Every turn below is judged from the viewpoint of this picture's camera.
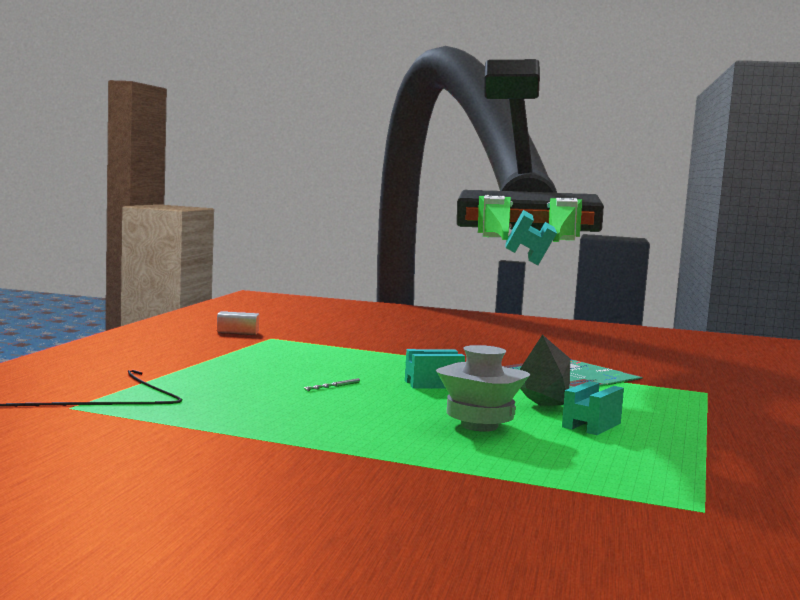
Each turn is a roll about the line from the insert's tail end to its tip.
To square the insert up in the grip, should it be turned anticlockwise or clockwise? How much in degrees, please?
27° anticlockwise
